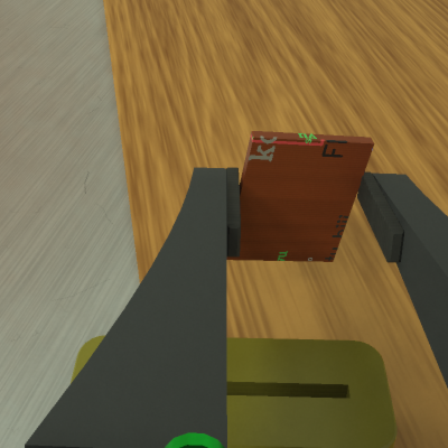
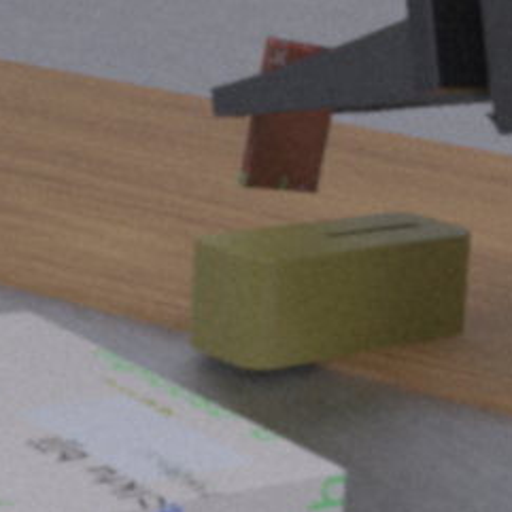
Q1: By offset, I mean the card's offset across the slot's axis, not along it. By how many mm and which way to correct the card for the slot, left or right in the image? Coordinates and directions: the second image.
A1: 20.2 mm right
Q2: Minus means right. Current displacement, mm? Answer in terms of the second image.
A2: 20.2 mm
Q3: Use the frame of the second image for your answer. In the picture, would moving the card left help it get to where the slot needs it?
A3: No
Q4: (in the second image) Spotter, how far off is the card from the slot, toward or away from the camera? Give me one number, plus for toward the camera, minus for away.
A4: -24.4 mm
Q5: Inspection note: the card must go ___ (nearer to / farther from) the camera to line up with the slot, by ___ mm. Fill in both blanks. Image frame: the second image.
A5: Nearer to, 24.4 mm
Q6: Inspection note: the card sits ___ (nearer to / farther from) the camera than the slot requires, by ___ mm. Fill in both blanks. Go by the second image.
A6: Farther from, 24.4 mm
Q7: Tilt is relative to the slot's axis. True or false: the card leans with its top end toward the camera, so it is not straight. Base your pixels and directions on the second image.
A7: False
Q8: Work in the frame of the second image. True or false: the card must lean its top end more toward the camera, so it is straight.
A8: True
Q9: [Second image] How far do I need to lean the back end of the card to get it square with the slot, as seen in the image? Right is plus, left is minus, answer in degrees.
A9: -7.2°
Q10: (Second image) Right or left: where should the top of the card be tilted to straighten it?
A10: left
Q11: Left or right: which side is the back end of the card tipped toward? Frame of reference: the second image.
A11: Right
